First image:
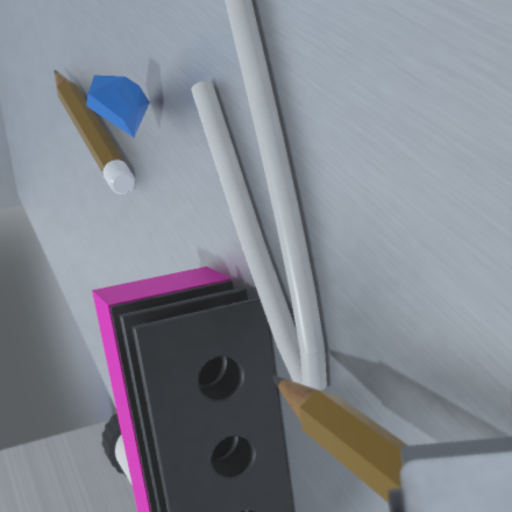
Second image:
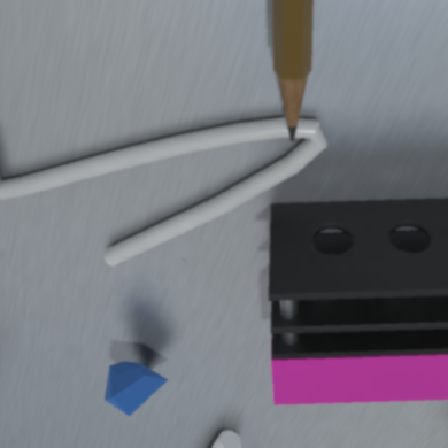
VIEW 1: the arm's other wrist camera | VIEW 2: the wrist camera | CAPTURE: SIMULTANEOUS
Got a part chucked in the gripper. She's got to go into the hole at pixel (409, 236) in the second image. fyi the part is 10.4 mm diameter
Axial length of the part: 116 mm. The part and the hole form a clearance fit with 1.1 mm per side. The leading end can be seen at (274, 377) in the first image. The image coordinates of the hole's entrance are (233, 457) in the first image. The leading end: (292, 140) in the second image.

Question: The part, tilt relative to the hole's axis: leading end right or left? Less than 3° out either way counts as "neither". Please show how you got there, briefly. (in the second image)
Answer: Leading end at (292, 140)
30 mm back along its center line: (292, 49)
If it were straight, that would be at (289, 49)
The difference has a component of 3.6 px right
At about 3.75 px/mm, that's 3.6 / 3.75 = 1.0 mm
Its tail end leans asin(1.0 / 30) = 2° that way, so its leading end points left
So: neither
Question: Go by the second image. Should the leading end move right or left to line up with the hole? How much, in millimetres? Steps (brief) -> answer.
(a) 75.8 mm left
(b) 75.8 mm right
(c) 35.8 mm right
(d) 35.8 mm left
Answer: Leading end at (292, 140), hole at (409, 236)
Gap along the axis ≈ 38.0 mm
Pushed straight in, it lands at (295, 236)
Its miss has a component of 114.3 px left
Scale that way ≈ 3.19 px/mm
Offset = 114.3 / 3.19 = 35.8 mm
So: c
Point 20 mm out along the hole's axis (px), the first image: (260, 485)
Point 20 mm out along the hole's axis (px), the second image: (413, 187)
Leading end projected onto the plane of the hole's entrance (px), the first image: (219, 338)
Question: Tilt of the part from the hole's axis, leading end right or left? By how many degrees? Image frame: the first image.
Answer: 0°
